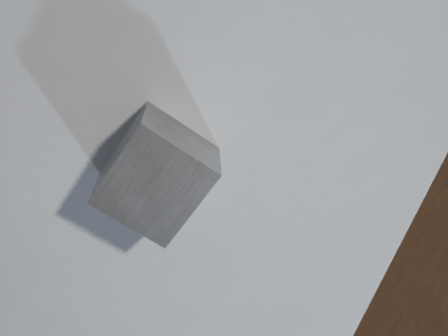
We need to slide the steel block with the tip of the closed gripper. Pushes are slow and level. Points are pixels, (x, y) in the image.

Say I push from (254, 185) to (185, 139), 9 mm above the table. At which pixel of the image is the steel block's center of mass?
(156, 174)

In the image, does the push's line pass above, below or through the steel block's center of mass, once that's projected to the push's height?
Above it

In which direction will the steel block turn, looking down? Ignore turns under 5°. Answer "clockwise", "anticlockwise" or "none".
anticlockwise
